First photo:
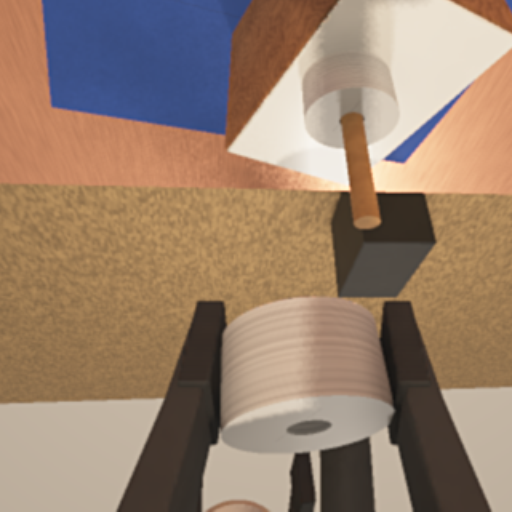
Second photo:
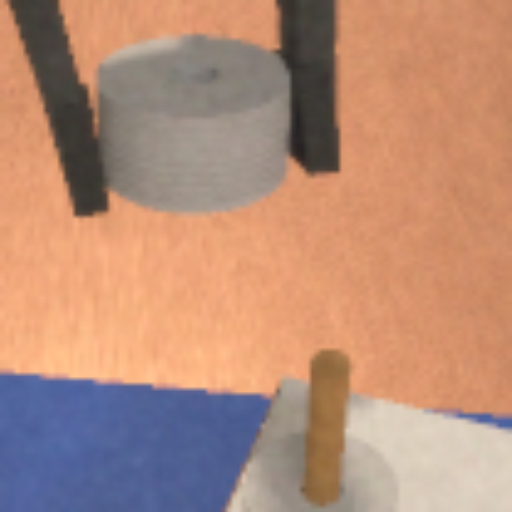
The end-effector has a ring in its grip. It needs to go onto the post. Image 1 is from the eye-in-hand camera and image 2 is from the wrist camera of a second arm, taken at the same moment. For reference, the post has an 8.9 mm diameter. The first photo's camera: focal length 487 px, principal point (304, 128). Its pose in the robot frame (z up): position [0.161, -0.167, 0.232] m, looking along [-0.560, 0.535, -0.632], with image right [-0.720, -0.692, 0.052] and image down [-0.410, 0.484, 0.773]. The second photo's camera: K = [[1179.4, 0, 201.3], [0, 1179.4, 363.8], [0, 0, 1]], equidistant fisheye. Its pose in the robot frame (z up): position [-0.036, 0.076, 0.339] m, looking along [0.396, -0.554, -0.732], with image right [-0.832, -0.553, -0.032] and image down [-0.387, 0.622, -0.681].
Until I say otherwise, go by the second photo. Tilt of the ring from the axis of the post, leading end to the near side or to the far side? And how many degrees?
8 degrees to the near side
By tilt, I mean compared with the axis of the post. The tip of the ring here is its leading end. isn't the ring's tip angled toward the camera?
yes
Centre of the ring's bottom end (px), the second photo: (193, 165)
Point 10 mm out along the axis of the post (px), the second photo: (333, 331)
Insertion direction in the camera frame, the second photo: [0.03, 0.68, 0.73]
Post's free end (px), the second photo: (330, 364)
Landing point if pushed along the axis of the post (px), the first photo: (293, 191)
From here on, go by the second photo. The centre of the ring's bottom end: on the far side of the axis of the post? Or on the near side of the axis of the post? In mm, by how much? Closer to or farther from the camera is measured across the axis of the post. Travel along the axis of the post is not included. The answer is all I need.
16 mm to the far side
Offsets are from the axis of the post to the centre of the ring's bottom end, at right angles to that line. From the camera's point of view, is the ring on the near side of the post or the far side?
The far side.
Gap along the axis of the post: 41 mm
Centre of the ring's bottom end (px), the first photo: (299, 334)
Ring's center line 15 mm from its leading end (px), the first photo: (306, 400)
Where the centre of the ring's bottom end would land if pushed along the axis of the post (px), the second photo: (200, 311)
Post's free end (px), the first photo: (367, 222)
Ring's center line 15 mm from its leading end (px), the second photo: (193, 98)
